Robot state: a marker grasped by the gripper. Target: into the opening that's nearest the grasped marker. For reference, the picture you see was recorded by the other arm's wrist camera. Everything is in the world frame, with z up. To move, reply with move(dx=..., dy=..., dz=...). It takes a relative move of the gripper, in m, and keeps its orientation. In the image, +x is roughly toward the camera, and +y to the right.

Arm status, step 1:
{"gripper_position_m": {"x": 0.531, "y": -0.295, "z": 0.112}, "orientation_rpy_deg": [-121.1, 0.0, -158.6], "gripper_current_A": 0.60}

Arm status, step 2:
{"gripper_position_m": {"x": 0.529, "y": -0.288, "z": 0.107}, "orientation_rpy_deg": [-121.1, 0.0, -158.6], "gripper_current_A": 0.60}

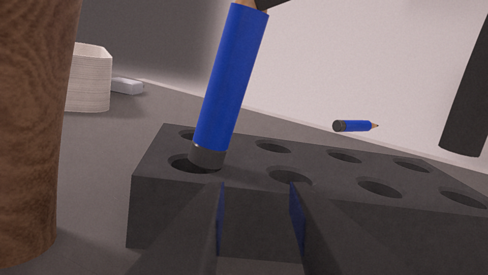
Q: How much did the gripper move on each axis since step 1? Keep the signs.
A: {"x": -0.002, "y": 0.007, "z": -0.005}
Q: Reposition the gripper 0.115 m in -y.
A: move(dx=0.000, dy=-0.115, dz=0.000)
